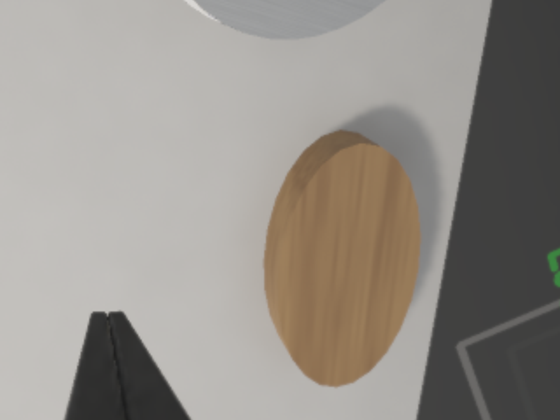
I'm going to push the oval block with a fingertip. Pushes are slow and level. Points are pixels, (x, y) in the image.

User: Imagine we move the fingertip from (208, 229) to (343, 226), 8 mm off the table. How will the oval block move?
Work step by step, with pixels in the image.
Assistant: In the image, it goes mostly right.
The center of mass is at (338, 264).
The push's line passes above the center of mass.
Pushing right, above the center of mass, turns it clockwise.
Answer: It slides, and turns clockwise by about 25° (seen from above).
